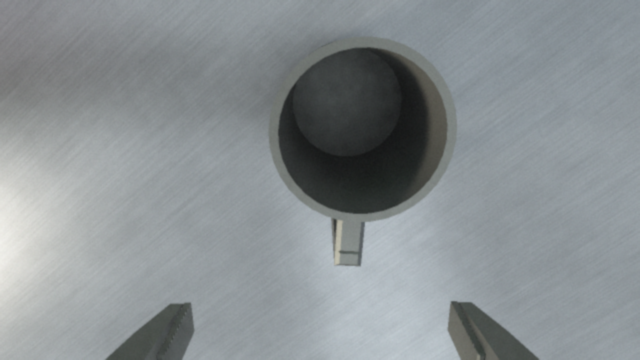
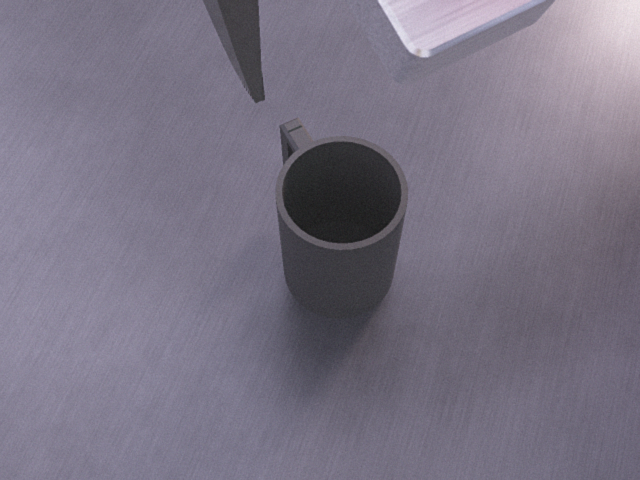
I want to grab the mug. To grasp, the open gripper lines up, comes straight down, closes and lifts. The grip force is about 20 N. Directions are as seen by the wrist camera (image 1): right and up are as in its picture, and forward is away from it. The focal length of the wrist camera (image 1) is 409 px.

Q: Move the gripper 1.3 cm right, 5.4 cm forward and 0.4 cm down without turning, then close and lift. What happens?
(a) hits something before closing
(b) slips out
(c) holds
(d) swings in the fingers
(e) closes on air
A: e
